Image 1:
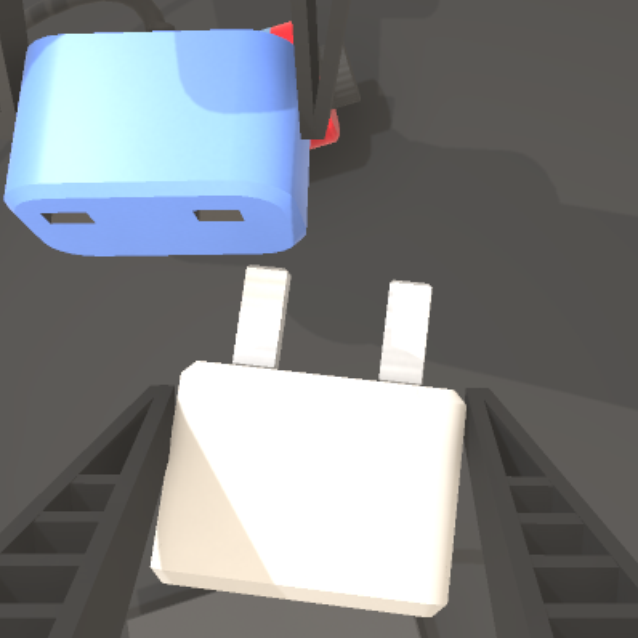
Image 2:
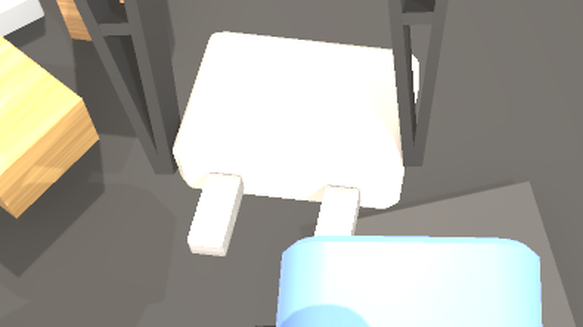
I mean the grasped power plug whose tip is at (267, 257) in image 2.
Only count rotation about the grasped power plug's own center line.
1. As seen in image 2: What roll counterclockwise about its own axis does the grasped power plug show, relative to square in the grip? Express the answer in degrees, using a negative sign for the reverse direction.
-5
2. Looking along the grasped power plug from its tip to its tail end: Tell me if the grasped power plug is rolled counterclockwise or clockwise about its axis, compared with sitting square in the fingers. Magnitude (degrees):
Clockwise, 5 degrees
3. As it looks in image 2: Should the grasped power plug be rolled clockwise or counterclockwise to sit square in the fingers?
Counterclockwise
